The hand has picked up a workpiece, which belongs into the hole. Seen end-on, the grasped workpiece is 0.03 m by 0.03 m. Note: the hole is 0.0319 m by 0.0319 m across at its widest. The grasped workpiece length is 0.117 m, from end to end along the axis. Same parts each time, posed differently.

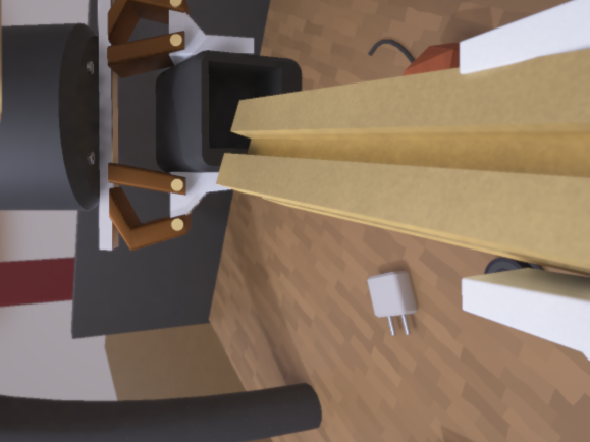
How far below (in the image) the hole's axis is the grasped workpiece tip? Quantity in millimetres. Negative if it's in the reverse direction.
18.4
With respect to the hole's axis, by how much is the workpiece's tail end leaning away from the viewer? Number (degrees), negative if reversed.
-4
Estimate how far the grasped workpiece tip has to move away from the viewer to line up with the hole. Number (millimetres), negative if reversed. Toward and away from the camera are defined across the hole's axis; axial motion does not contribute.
4.2

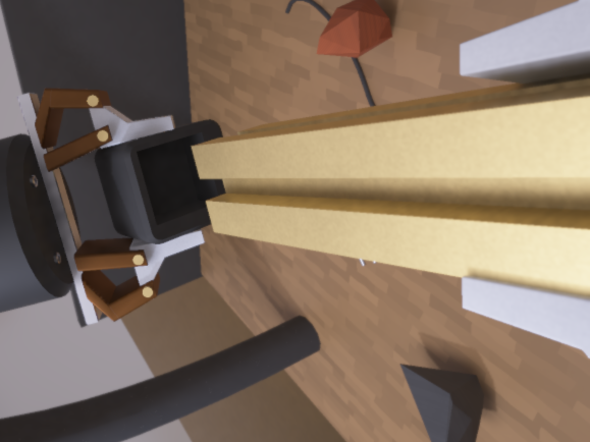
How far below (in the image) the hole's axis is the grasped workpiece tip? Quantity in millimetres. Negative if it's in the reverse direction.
-0.2
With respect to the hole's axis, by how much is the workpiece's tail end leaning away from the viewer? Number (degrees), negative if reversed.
0
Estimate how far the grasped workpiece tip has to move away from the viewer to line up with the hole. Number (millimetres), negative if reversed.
-0.2

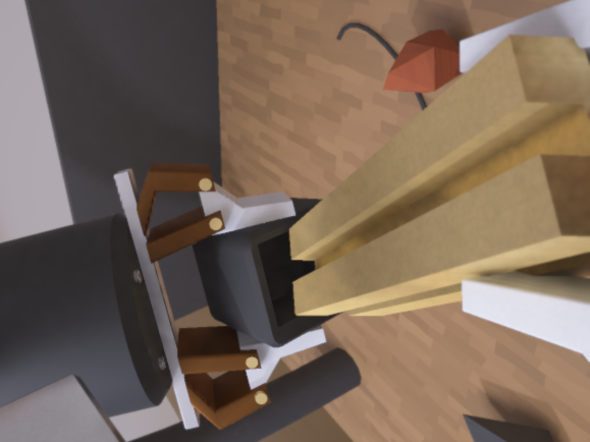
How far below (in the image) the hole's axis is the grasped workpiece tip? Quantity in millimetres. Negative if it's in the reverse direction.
-2.2
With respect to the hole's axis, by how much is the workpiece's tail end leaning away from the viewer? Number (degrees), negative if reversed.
-26
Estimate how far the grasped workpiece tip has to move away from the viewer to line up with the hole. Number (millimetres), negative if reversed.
-3.5

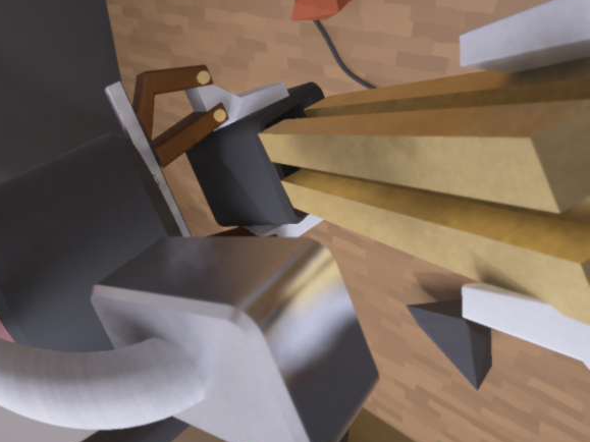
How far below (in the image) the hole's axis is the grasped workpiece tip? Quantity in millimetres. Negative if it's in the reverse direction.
2.1
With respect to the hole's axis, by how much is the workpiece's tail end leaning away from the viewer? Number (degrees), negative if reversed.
-32
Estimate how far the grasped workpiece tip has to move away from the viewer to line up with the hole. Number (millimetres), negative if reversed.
9.0

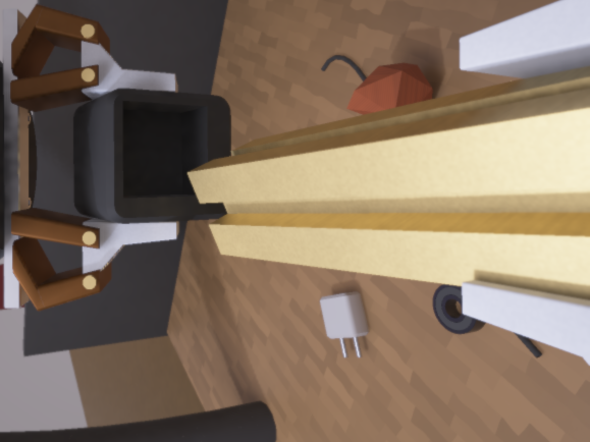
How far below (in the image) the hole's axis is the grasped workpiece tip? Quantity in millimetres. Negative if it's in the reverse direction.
16.0
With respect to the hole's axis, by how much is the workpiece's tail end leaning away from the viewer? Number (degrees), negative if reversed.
0
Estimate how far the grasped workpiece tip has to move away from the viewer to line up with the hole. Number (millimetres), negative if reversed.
-22.5
